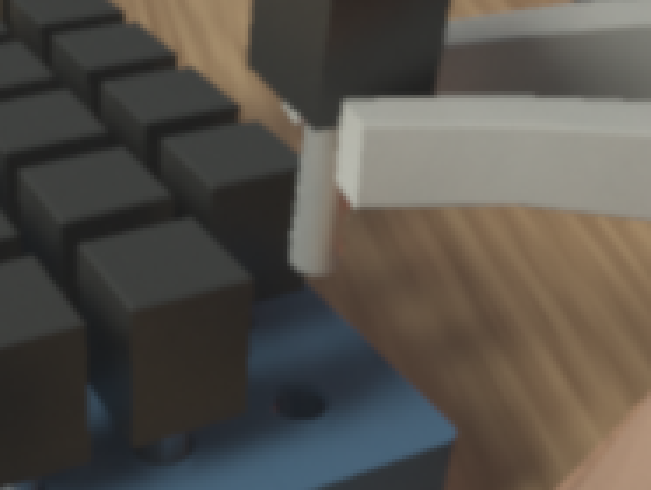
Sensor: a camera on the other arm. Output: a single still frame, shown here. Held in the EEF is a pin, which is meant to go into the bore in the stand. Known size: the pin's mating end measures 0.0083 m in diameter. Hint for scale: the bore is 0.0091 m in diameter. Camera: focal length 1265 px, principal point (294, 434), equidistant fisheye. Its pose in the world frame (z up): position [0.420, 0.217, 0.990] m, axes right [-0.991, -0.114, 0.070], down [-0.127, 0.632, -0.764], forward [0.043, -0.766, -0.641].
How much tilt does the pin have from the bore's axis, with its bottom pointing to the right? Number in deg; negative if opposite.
-2

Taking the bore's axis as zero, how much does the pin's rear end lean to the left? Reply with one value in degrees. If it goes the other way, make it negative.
-2

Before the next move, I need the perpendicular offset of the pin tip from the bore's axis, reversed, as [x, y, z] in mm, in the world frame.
[0.4, -1.8, 0.0]

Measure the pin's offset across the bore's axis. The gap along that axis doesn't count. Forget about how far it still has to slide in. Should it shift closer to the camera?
No

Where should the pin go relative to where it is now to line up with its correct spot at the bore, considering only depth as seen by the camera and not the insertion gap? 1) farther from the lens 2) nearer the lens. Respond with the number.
1

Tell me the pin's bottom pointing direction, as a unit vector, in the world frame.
[0.03, -0.10, -0.99]

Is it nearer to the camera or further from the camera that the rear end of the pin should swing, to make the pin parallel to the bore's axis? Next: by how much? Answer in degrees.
further, 6°

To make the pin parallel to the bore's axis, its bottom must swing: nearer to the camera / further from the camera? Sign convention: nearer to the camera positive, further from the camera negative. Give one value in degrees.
6

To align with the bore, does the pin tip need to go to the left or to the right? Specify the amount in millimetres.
left, 0.3 mm

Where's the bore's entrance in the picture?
(300, 401)

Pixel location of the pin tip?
(315, 259)

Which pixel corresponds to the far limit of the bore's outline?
(302, 385)

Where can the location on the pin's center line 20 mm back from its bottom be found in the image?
(329, 156)

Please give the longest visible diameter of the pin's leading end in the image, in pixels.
51 px

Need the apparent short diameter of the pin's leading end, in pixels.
31 px

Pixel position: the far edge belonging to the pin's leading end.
(317, 243)

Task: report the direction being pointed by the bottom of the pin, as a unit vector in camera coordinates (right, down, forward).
[-0.09, 0.69, 0.71]

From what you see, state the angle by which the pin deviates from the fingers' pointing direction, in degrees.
90°

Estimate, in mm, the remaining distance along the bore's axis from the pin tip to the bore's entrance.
30.8 mm

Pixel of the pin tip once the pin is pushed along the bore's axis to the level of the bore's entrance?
(301, 407)

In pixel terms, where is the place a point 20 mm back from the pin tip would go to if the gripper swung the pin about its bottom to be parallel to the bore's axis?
(326, 149)
